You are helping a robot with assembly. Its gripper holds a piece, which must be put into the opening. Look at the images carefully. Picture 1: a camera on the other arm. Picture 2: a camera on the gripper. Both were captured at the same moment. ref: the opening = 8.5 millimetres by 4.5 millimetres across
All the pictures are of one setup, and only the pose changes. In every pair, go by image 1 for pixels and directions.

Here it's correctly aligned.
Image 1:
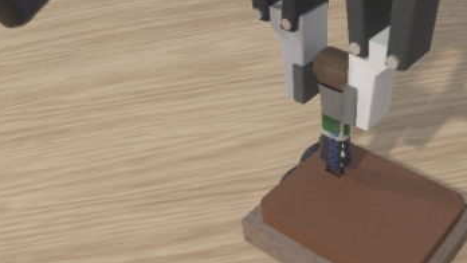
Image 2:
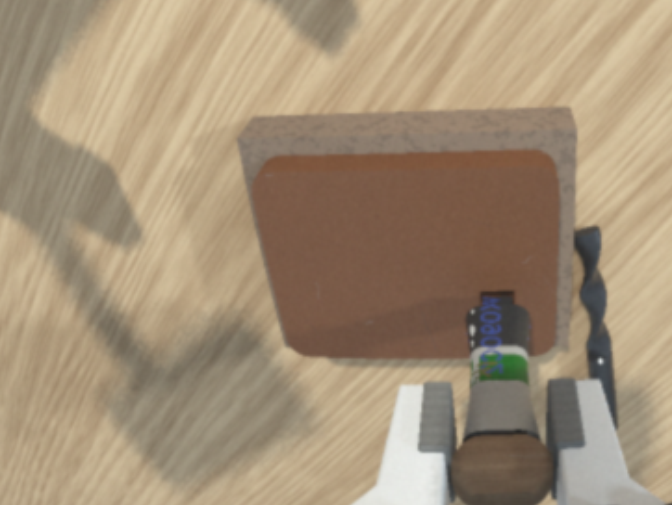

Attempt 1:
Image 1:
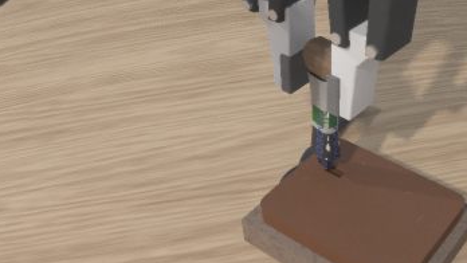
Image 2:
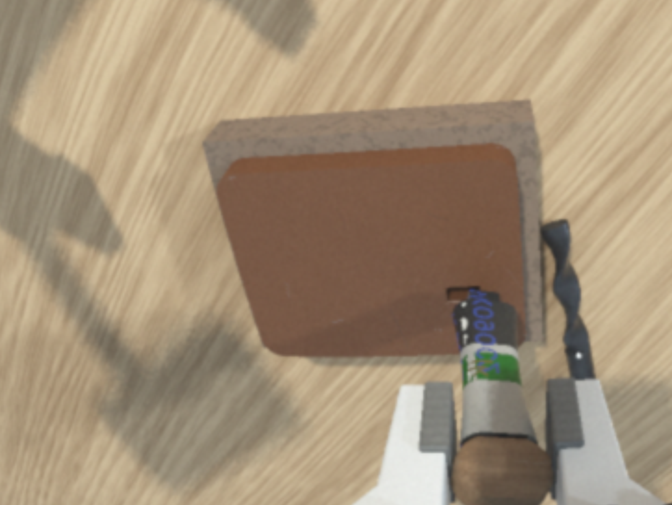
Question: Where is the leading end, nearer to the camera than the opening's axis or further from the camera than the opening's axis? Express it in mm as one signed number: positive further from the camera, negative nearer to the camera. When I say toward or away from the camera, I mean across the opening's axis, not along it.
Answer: 2.3
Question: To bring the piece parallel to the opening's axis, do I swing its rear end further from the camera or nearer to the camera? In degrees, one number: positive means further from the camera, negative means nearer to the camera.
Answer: -5
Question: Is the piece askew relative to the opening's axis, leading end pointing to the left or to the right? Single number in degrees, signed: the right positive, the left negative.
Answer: 1
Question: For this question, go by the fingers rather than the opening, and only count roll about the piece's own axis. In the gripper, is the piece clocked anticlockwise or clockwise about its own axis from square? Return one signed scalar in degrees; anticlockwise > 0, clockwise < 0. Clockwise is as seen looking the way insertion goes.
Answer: -14
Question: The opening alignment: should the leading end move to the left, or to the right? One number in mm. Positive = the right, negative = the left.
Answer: 4.4
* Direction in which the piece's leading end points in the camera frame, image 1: [0.00, 0.80, 0.60]

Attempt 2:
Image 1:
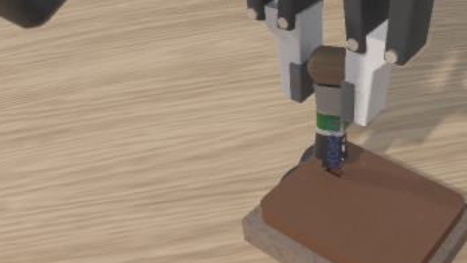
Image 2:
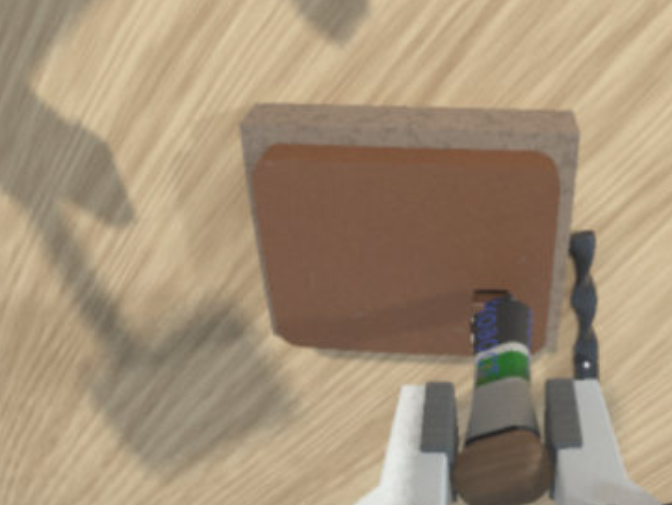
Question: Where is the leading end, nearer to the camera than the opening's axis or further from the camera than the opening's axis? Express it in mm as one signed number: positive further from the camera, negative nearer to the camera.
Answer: 1.4
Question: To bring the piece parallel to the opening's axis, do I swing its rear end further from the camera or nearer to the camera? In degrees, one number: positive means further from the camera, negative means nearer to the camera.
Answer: 1
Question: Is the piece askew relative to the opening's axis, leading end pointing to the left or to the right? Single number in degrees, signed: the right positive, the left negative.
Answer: -1
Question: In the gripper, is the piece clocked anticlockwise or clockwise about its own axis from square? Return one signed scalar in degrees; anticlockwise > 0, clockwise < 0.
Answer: 23
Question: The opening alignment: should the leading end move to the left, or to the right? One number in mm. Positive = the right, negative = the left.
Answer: 2.2
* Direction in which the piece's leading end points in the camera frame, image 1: [-0.03, 0.73, 0.68]

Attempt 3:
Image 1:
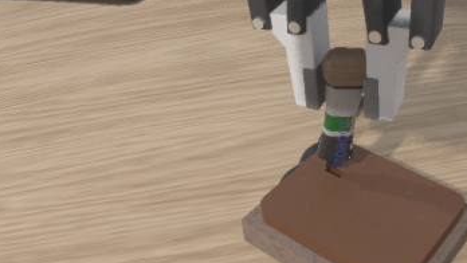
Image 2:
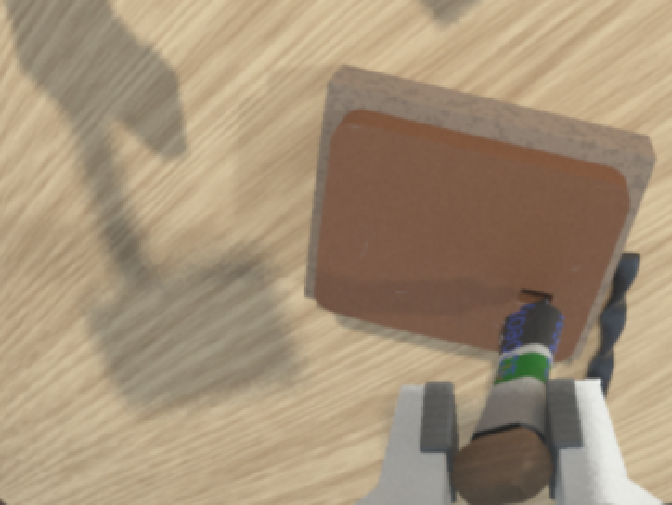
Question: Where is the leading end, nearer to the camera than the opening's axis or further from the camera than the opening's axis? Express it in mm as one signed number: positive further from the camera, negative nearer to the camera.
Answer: -1.0
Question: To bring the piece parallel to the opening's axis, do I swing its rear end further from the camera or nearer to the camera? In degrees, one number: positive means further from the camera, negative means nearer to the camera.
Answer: 4
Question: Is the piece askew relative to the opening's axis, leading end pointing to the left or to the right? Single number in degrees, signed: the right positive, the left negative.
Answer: -5
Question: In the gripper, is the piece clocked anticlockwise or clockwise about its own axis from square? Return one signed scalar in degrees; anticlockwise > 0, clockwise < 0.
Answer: 28
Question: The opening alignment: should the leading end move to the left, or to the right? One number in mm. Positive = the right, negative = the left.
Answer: 0.9
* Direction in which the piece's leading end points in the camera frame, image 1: [-0.11, 0.69, 0.71]
